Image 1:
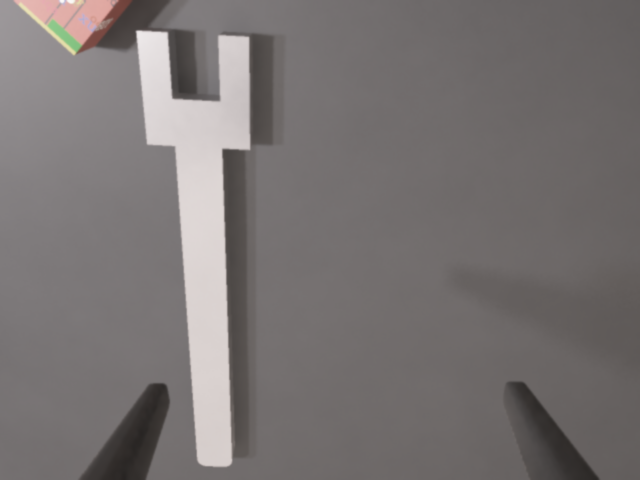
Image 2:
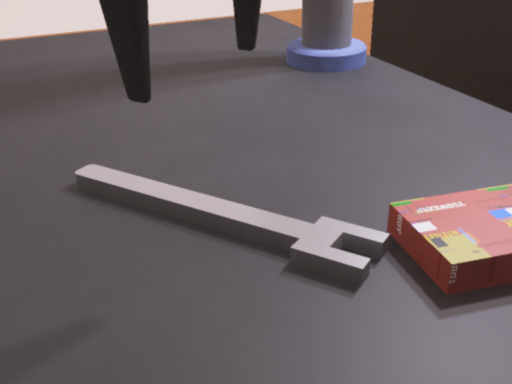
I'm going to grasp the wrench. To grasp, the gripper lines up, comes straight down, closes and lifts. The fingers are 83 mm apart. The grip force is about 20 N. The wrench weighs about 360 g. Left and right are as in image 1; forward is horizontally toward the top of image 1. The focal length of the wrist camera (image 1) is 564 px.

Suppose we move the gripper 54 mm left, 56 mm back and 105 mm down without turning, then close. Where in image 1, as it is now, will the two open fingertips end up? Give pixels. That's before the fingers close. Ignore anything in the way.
(124, 326) and (304, 325)

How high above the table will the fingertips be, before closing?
6 mm

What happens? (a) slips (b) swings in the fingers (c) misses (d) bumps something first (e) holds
e

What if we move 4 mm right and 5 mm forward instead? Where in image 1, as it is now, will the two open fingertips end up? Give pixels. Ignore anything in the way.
(181, 378) and (521, 377)

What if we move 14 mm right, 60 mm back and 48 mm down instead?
(259, 428) and (483, 427)

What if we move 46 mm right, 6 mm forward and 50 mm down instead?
(348, 273) and (609, 271)

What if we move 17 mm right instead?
(236, 394) and (573, 393)

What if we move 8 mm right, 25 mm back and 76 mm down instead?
(247, 306) and (461, 304)

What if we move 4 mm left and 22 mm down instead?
(175, 339) and (468, 337)

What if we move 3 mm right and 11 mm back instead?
(185, 426) and (509, 425)
